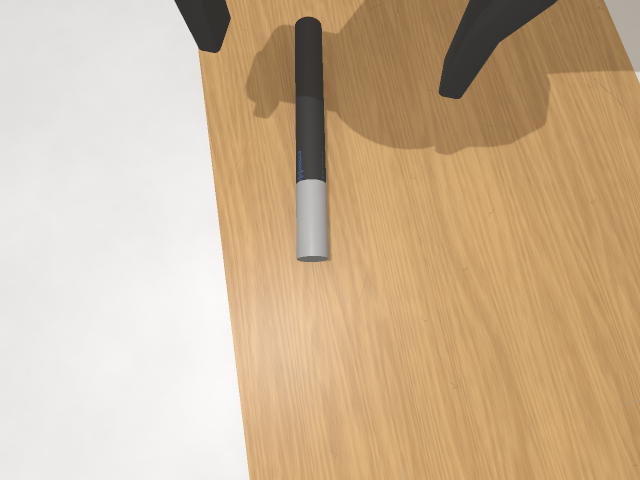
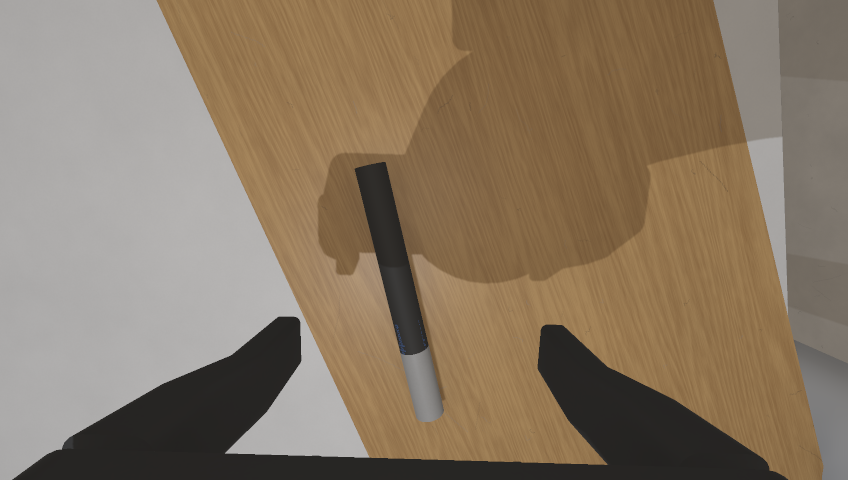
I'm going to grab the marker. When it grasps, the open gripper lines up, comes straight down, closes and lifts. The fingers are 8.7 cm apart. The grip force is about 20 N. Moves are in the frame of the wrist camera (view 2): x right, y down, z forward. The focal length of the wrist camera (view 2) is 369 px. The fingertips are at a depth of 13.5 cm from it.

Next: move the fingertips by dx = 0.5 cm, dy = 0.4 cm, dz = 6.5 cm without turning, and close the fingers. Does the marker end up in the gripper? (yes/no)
yes

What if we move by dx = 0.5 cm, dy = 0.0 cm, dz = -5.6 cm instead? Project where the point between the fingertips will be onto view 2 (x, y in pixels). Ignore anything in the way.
(441, 420)

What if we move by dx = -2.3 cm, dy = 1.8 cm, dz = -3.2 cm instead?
(336, 444)

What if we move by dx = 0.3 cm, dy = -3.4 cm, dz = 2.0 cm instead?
(426, 249)

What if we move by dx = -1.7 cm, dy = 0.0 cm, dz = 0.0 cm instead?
(373, 345)
